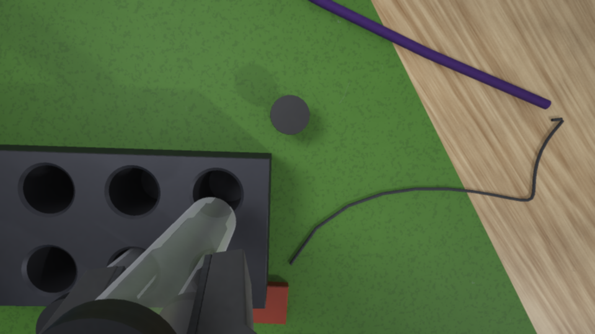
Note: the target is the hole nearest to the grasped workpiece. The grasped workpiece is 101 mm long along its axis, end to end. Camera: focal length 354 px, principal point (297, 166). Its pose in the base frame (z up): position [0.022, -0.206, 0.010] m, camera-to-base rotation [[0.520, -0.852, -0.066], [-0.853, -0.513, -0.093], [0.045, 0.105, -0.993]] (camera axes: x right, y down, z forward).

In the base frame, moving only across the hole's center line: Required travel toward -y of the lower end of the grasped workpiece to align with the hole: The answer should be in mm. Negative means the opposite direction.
-6
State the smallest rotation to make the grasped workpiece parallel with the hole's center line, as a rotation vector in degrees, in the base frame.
[-1, 1, 0]
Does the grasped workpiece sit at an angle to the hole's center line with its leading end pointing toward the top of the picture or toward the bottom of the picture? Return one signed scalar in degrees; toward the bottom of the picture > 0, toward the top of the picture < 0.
-1.7
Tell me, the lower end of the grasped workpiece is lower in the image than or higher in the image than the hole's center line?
Lower
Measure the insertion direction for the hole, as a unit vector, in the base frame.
[0.00, 0.00, -1.00]
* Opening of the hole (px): (216, 194)
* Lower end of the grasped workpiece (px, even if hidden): (211, 220)
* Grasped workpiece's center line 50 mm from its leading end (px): (180, 266)
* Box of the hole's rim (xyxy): [192, 170, 240, 218]
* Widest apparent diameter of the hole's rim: 49 px
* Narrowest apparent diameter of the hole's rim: 47 px
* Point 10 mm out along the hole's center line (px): (212, 198)
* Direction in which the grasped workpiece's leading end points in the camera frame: [-0.05, -0.13, 0.99]
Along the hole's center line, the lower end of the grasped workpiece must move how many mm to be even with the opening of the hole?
Hard to tell from nearly end-on: probably 18 to 39 mm. A look from the side would help.
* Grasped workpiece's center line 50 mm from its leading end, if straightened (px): (179, 261)
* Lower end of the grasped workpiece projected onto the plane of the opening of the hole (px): (222, 207)
